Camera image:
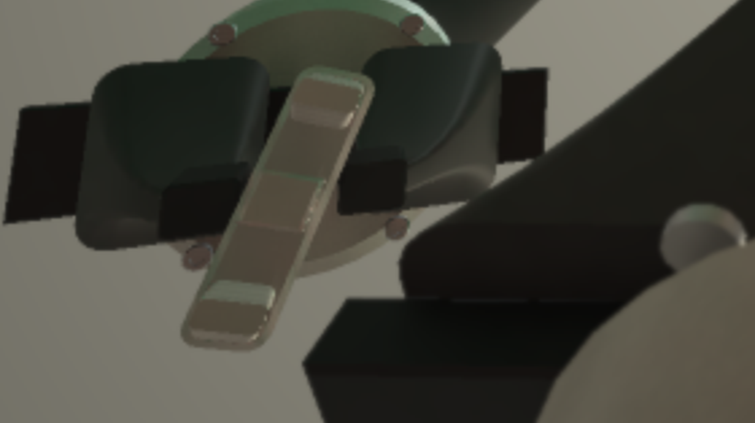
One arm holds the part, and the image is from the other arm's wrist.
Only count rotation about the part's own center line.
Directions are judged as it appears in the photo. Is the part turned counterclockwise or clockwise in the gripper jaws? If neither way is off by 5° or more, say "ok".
Clockwise

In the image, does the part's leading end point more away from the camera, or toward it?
Toward
